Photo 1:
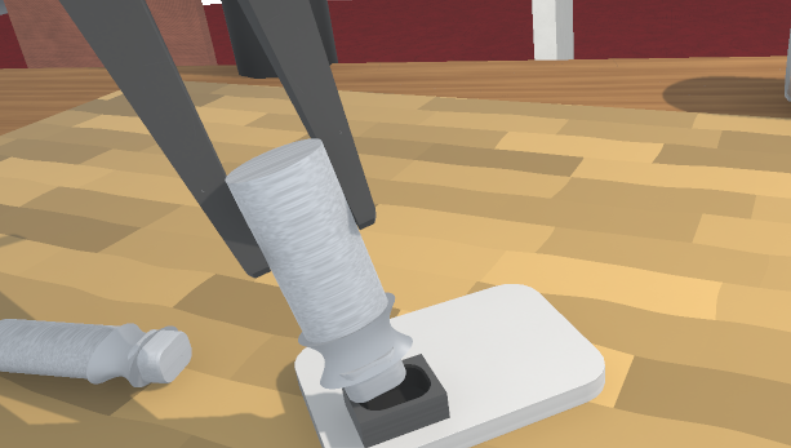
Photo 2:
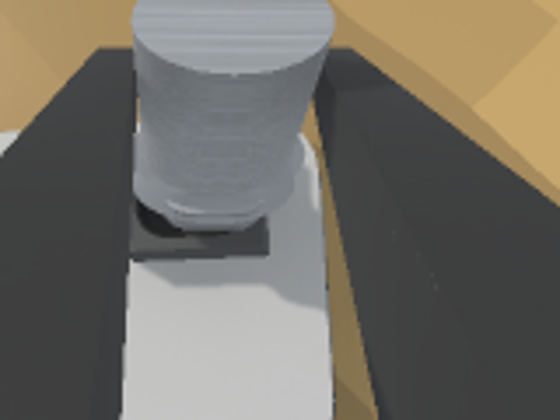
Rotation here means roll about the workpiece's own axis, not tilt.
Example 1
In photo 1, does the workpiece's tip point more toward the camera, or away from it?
away
